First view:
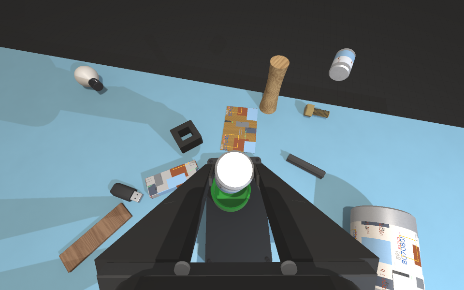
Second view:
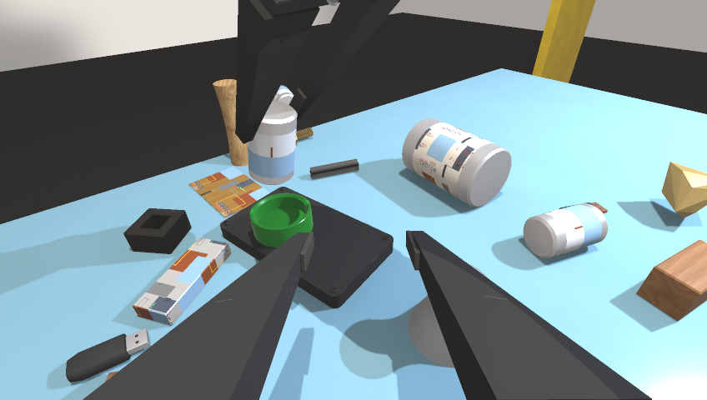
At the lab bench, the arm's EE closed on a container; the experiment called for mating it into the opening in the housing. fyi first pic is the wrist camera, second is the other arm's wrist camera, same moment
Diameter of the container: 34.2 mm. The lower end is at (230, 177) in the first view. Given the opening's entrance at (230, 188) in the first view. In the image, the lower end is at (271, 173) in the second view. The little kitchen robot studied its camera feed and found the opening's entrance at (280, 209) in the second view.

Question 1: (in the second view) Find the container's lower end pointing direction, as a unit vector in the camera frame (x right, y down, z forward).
[-0.15, 0.78, 0.61]
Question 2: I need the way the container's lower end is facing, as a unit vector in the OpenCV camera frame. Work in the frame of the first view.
[-0.07, 0.30, 0.95]
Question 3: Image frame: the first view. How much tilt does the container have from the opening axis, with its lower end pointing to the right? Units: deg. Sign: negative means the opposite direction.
-4
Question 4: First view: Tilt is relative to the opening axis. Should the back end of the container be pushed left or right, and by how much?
Left, 4°
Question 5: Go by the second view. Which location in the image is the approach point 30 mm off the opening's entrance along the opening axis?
(274, 179)
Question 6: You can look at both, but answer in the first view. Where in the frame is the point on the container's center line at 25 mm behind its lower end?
(232, 174)
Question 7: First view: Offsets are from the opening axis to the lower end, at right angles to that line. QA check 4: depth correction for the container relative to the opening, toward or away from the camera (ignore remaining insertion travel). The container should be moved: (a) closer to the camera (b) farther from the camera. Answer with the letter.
a
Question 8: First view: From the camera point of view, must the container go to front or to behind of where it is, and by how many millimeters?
To front, 2.8 mm
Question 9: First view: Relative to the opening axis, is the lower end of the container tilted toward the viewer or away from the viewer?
away
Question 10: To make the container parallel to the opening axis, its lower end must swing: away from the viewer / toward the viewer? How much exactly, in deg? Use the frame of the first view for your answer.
10° toward
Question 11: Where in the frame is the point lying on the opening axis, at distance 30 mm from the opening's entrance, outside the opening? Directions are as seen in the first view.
(230, 181)
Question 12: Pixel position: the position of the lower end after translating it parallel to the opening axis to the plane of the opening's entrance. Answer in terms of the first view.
(230, 186)
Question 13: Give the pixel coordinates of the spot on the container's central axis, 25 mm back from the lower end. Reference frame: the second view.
(271, 145)
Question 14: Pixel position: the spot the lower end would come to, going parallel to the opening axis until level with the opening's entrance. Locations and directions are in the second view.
(278, 208)
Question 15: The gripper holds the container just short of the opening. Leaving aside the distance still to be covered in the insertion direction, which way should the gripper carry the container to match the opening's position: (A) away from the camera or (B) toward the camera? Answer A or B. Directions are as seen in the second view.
B
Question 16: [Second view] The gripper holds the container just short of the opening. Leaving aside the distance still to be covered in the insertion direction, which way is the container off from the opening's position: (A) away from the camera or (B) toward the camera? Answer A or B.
A
